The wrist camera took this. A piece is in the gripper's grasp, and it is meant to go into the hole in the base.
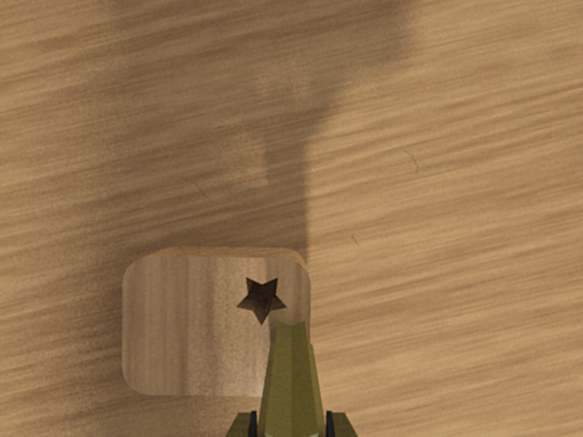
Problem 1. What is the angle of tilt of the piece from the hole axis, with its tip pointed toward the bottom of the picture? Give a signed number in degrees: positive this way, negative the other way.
1

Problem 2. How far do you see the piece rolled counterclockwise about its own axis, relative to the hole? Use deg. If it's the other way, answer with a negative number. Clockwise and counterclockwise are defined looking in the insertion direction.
1

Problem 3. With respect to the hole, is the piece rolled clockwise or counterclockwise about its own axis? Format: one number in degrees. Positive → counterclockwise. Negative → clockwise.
1

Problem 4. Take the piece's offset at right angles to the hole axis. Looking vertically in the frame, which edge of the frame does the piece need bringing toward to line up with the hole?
The top edge

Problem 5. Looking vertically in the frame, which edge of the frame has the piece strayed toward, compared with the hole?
The bottom edge
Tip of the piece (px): [291, 338]
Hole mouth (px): [261, 299]
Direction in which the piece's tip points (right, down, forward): [0.00, -0.02, 1.00]
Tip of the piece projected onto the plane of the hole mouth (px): [291, 338]
